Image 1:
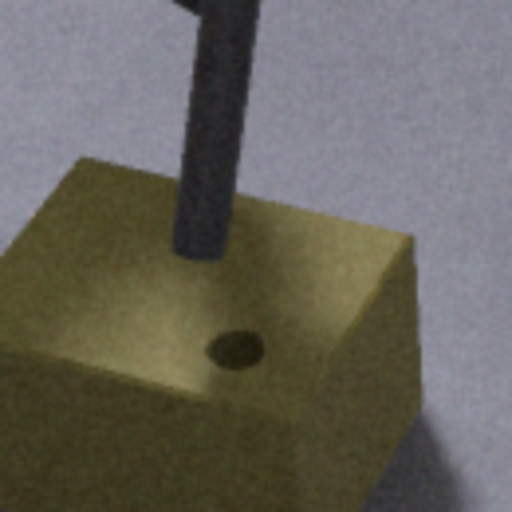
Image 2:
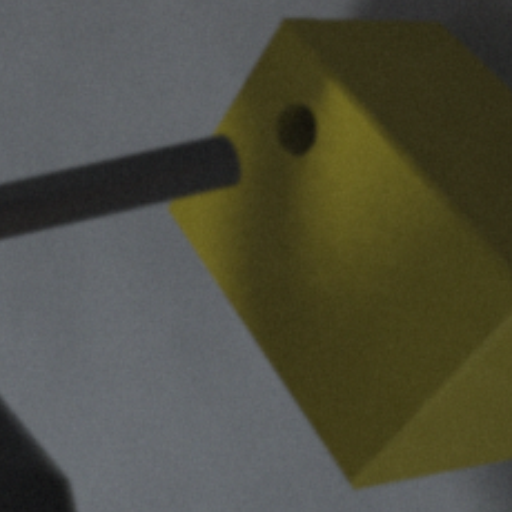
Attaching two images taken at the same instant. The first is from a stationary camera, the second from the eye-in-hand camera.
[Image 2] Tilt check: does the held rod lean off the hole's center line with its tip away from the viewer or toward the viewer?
Toward
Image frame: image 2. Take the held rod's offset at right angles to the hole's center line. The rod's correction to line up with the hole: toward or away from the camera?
Away
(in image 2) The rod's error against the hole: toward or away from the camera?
Toward
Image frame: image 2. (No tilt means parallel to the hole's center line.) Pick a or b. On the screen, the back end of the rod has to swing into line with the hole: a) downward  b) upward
b
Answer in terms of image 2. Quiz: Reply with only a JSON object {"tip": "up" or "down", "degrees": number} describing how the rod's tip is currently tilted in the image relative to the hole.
{"tip": "up", "degrees": 10.4}
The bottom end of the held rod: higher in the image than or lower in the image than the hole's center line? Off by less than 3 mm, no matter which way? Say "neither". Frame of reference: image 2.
Lower
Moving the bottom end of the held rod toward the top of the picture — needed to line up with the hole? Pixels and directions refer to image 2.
Yes
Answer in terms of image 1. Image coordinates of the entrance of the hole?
(236, 348)
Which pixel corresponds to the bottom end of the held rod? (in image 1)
(198, 250)
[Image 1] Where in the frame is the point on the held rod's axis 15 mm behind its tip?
(214, 129)
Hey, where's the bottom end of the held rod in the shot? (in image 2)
(227, 160)
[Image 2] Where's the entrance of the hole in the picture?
(295, 128)
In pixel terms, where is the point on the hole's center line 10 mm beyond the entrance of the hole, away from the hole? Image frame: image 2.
(234, 130)
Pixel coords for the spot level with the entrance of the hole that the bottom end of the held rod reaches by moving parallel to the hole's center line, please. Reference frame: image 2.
(310, 156)
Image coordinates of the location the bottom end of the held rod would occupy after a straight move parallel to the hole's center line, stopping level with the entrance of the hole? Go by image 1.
(208, 335)
